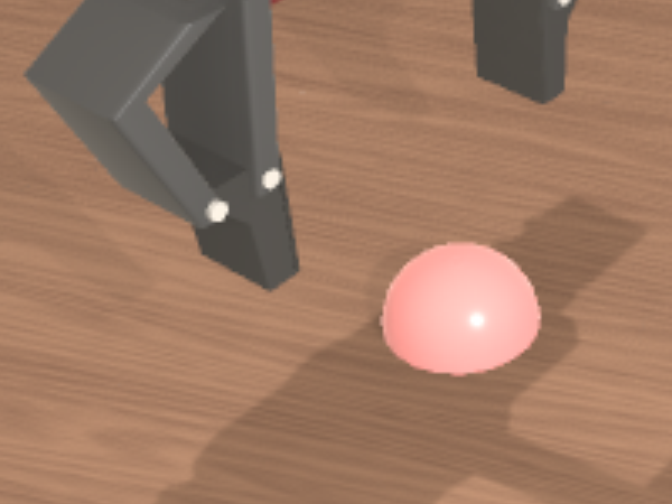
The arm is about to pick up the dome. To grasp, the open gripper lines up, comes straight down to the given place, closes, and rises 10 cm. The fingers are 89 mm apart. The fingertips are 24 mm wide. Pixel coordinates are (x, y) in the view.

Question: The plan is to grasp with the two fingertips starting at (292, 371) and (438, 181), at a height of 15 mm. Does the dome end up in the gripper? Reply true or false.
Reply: false
